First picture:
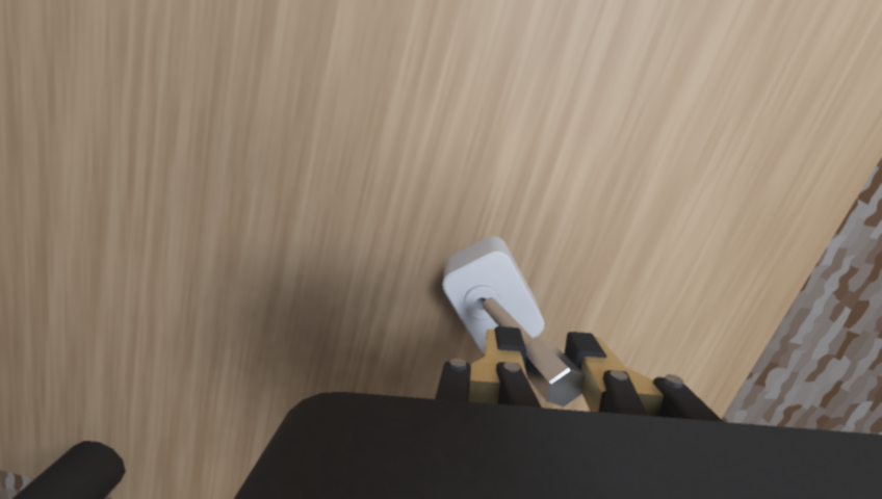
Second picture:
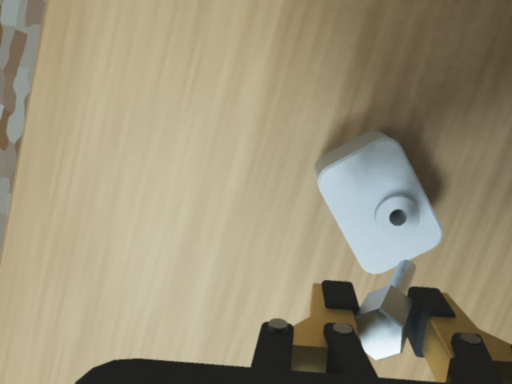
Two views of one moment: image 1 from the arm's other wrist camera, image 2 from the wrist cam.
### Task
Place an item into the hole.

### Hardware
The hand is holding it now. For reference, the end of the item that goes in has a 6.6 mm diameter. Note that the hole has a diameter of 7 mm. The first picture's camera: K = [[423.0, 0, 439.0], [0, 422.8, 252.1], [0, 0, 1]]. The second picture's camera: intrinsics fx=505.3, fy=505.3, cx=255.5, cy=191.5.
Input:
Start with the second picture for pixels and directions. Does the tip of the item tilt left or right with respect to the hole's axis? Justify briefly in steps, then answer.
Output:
Tip at (406, 268)
50 mm back along its center line: (382, 323)
If it were straight, that would be at (453, 339)
The difference has a component of 68.0 px left
At about 3.86 px/mm, that's 68.0 / 3.86 = 17.6 mm
Its tail end leans asin(17.6 / 50) = 21° that way, so its tip points right
Answer: right
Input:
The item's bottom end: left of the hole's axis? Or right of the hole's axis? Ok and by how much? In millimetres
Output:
1.9 mm left
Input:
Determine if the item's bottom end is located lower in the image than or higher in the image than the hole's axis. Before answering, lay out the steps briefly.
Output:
Tip at (406, 268), hole at (398, 217)
Gap along the axis ≈ 25.4 mm
Pushed straight in, it lands at (391, 245)
Its miss has a component of 28.1 px down in the image
Scale that way ≈ 2.39 px/mm
Offset = 28.1 / 2.39 = 11.8 mm
Answer: lower
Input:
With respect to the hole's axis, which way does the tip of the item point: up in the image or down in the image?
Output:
down
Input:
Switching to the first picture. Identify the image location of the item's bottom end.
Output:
(489, 304)
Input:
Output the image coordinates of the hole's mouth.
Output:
(482, 303)
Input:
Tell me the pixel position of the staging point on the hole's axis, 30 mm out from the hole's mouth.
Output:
(484, 334)
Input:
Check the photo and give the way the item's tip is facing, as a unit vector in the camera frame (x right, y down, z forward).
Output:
[-0.30, -0.34, 0.89]
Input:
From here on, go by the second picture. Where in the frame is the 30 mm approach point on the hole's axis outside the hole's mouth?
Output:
(417, 241)
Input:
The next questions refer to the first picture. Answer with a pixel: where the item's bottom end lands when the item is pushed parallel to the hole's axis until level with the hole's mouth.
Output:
(486, 281)
